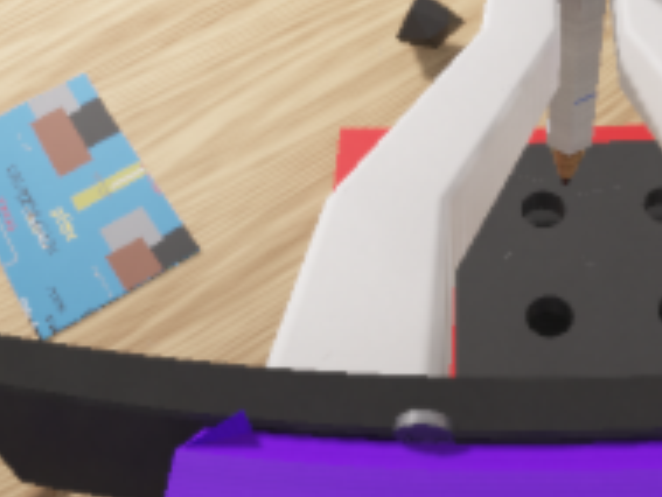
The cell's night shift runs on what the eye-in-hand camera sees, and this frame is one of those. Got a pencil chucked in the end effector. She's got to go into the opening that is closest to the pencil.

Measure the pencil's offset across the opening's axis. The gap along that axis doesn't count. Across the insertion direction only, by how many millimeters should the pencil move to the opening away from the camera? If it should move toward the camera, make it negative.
-4.9 mm

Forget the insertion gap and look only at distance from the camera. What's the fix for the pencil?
Move it toward the camera.

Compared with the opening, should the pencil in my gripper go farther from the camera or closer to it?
It should go closer to the camera.

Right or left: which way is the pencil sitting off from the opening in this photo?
right

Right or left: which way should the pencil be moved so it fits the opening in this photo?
left
